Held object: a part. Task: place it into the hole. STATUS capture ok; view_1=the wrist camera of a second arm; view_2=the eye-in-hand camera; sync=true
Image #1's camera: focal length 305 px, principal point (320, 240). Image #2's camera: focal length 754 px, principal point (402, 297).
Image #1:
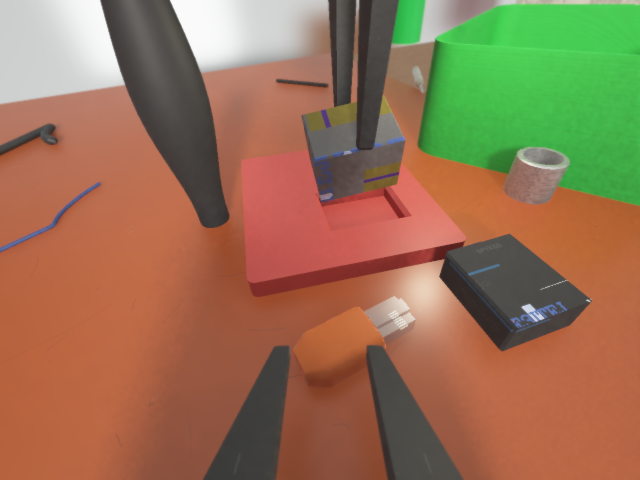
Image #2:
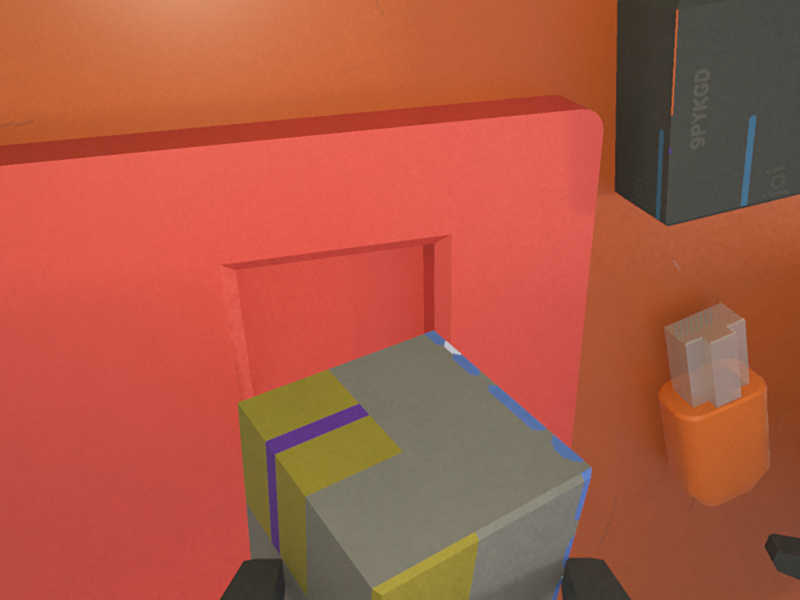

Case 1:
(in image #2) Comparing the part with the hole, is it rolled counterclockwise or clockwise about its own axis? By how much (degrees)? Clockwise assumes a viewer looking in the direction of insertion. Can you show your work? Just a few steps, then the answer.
Across its leading end, its midline runs from (249, 507) to (417, 432)
Matched to the hole, that would run from (249, 509) to (417, 430)
So it's rolled about 2° clockwise
Final answer: Clockwise, 2°
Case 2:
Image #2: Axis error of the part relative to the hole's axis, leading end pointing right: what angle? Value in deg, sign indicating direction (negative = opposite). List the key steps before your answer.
Leading end at (338, 467)
20 mm back along its center line: (426, 577)
If it were straight, that would be at (373, 583)
The difference has a component of 52.7 px right
At about 8.92 px/mm, that's 52.7 / 8.92 = 5.9 mm
Its back end leans asin(5.9 / 20) = 17° that way, so its leading end points left
Final answer: -17
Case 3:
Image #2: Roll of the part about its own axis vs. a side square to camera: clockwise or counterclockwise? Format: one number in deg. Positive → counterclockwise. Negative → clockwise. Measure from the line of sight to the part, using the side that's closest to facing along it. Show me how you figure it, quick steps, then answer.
Across its leading end, its midline runs from (249, 507) to (417, 432)
Square to the camera, that would run from (261, 532) to (412, 405)
So it's rolled about 26° clockwise
Final answer: -26
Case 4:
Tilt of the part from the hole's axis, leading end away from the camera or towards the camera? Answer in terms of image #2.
Towards
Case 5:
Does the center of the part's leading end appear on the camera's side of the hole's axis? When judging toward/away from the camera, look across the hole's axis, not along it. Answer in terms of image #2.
No
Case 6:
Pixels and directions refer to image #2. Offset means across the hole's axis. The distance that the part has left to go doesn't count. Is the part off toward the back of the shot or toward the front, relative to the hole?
Toward the back
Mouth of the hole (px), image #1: (360, 204)
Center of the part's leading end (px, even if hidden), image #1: (351, 172)
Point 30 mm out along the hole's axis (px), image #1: (362, 149)
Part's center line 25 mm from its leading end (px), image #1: (350, 133)
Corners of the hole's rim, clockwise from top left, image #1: (318, 195), (384, 184), (406, 214), (330, 228)
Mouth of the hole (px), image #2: (348, 375)
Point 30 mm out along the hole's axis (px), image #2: (399, 512)
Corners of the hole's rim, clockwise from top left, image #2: (236, 276), (438, 248), (438, 455), (267, 490)
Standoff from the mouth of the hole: 16.3 mm
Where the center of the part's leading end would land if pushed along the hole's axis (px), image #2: (318, 398)
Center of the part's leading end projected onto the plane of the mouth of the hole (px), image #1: (351, 200)
